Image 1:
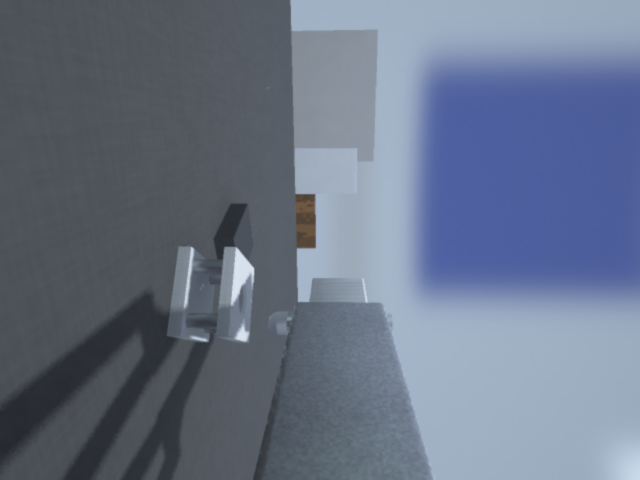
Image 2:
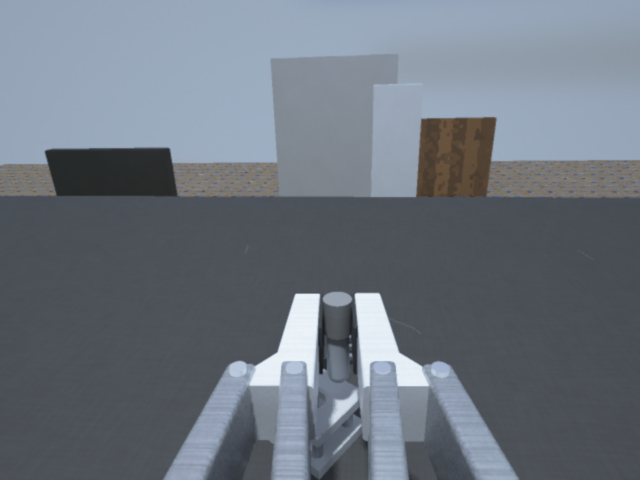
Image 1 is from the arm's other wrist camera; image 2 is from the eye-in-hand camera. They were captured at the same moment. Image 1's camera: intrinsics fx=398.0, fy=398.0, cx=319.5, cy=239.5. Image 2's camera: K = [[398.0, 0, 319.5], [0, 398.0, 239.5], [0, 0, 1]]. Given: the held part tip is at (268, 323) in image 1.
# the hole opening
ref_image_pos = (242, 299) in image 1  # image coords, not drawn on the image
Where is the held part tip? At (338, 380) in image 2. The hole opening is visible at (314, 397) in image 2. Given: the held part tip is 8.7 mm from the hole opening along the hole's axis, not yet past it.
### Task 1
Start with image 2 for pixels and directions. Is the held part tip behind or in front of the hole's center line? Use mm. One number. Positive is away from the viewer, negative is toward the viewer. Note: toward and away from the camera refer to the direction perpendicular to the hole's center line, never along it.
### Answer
-0.4
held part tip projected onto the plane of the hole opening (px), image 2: (338, 397)
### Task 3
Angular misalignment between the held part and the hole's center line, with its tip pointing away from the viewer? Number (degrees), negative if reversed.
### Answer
0
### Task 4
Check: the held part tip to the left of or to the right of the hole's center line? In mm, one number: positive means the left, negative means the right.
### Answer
-9.7
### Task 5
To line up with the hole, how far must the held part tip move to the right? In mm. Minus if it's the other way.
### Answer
-9.7
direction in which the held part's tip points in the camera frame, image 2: [0.03, 0.93, 0.36]
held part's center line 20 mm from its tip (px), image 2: (337, 336)
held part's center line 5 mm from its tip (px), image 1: (281, 323)
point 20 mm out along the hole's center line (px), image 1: (298, 300)
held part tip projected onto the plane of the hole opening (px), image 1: (245, 322)
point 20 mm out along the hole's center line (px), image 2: (312, 356)
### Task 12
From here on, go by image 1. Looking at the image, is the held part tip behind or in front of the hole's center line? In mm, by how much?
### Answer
5.0 mm behind
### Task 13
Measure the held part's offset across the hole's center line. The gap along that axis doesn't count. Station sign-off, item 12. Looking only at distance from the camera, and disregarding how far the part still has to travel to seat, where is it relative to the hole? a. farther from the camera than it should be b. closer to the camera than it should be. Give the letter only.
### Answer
a
